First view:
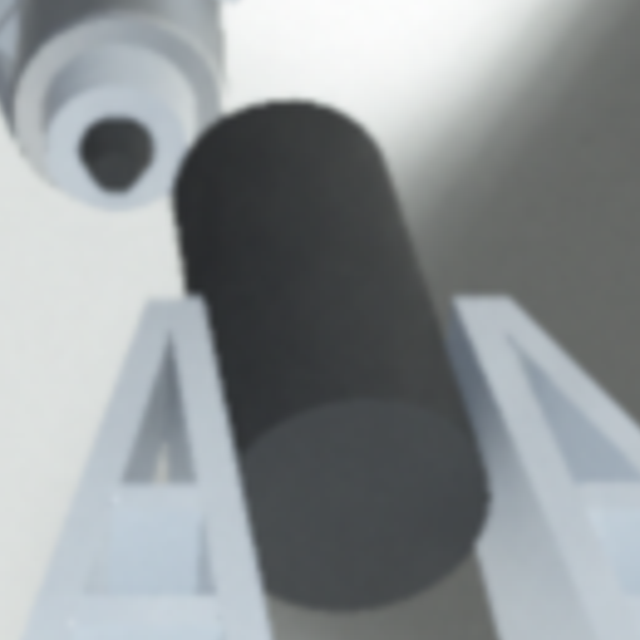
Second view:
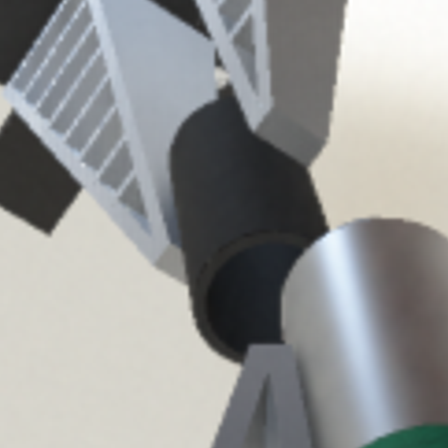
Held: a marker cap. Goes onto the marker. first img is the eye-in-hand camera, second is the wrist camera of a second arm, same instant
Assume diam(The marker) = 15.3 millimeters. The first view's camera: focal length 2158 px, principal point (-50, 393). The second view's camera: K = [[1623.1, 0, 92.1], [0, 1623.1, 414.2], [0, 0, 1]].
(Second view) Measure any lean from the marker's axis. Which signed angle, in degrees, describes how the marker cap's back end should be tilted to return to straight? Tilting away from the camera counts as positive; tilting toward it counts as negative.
-3.0°
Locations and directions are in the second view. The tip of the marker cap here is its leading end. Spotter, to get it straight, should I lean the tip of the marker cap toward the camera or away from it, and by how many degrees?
Away from the camera, 3.0°
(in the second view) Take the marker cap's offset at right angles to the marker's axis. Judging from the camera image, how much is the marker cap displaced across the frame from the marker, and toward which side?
12.4 mm toward the left
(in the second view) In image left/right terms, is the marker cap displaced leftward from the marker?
Yes
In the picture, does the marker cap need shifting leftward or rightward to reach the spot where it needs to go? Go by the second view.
It needs shifting rightward.
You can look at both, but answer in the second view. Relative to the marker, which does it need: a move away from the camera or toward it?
toward
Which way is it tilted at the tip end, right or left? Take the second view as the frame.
right
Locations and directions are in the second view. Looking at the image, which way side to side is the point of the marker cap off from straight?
Right
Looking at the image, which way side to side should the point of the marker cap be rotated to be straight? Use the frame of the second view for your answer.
Left
